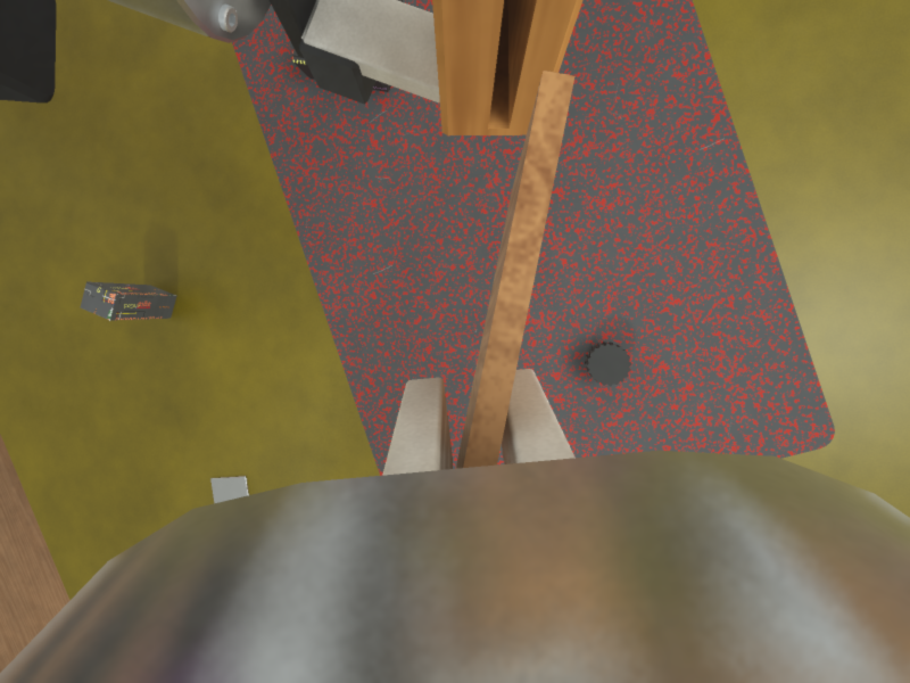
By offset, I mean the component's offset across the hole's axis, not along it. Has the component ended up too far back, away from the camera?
Yes

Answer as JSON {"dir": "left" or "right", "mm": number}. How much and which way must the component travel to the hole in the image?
{"dir": "left", "mm": 4}

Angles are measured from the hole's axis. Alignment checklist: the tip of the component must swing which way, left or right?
left

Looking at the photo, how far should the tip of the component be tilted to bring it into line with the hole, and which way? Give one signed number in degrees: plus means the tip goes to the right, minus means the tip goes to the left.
-12°

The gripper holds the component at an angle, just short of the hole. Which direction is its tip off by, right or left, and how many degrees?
Right, 12 degrees
